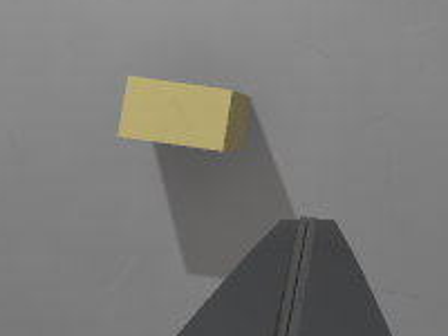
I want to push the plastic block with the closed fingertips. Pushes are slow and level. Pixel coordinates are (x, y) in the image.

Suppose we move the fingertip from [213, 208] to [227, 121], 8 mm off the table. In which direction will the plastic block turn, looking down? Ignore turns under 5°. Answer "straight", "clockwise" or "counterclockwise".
counterclockwise
